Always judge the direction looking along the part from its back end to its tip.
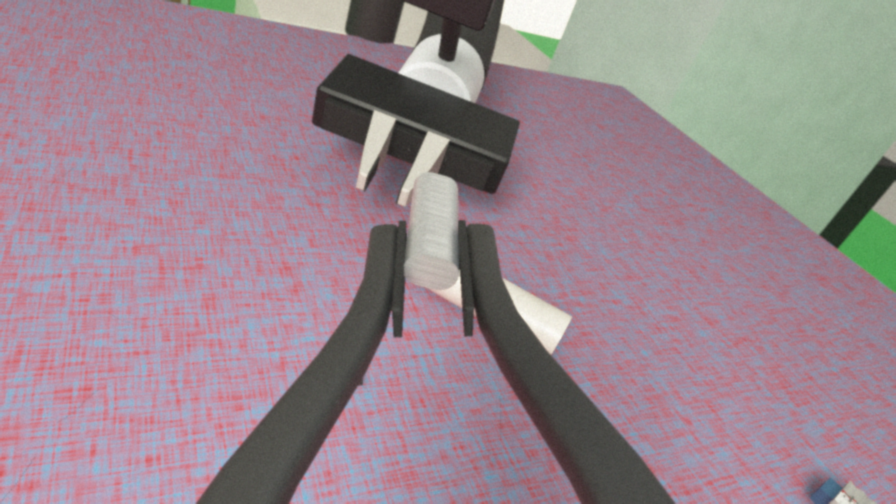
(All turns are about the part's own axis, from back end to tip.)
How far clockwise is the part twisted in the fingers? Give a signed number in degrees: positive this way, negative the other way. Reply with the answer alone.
17

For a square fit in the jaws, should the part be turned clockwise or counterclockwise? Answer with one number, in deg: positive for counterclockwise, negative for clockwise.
17
